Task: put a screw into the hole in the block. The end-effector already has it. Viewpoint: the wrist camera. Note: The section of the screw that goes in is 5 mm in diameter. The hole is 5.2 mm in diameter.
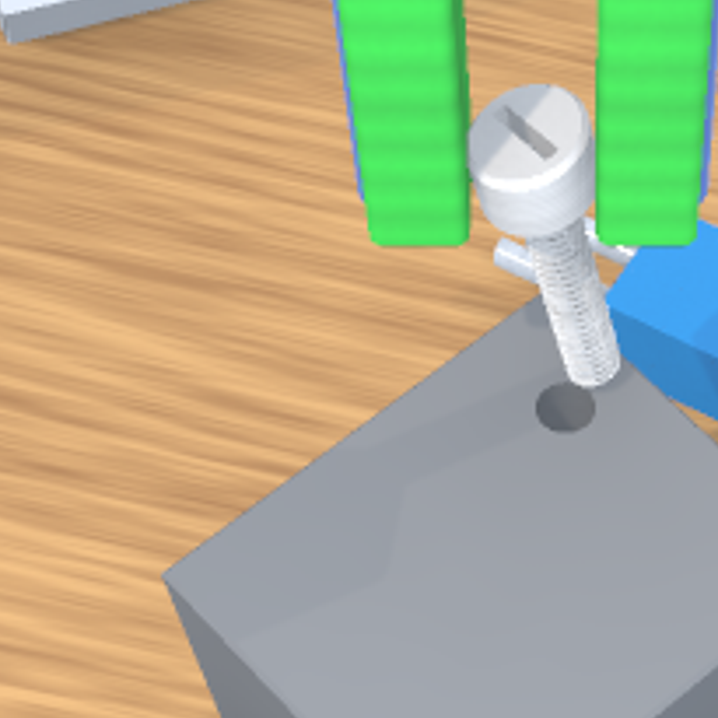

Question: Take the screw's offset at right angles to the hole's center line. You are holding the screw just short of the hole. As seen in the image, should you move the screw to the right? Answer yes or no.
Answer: No
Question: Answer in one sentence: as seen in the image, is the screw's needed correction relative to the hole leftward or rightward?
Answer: Its needed correction is leftward.
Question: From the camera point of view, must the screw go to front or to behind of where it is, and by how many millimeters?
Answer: To front, 3 mm
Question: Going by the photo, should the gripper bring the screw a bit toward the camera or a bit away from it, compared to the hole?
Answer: A bit toward the camera, 3 mm.
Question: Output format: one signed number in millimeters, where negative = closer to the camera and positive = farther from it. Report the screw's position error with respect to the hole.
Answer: 3
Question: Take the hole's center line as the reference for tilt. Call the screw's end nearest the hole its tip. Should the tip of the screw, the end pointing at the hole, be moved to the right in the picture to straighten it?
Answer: No
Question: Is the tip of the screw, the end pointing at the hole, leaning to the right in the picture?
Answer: Yes
